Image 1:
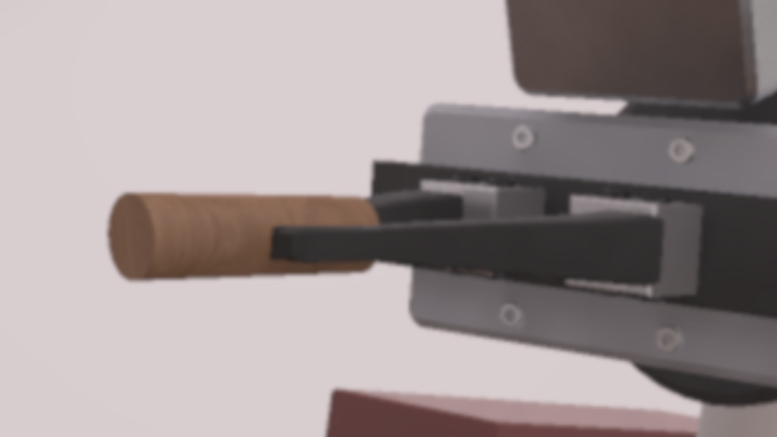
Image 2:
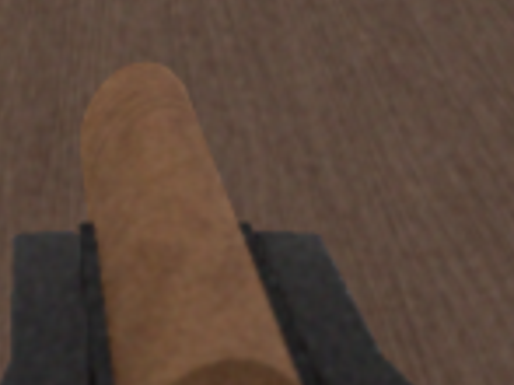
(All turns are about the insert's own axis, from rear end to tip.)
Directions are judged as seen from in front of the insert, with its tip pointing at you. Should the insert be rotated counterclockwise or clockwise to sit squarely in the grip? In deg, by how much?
Clockwise, 15.1 degrees

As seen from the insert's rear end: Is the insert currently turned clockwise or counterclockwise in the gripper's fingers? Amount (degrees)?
Clockwise, 15.1 degrees

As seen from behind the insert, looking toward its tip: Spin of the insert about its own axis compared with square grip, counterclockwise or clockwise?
Clockwise

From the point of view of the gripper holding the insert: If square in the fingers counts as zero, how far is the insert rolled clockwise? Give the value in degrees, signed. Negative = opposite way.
15.1
